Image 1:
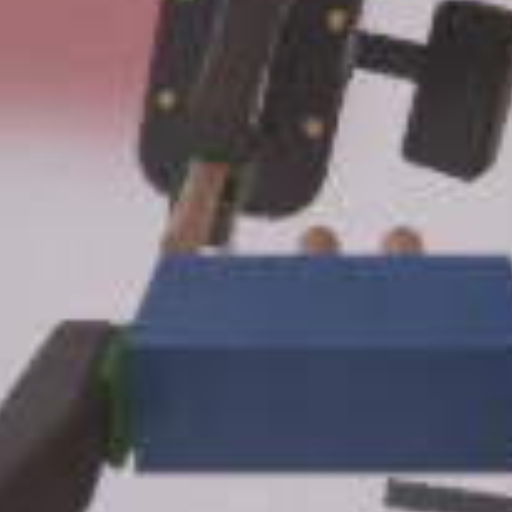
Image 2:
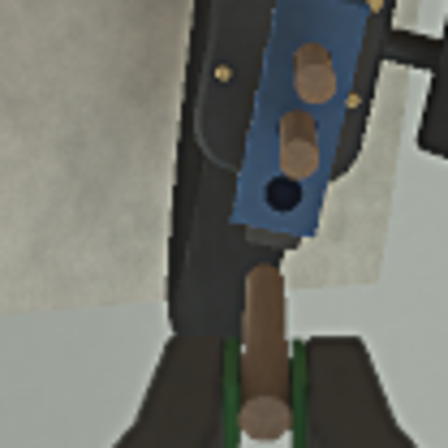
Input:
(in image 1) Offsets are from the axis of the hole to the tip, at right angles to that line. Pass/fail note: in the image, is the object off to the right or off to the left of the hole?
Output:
Off to the left
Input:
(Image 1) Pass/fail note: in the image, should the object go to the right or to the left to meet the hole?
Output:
To the right
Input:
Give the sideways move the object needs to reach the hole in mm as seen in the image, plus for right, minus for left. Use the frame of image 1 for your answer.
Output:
+8 mm
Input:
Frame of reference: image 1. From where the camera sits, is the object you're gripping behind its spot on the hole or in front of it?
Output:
Behind
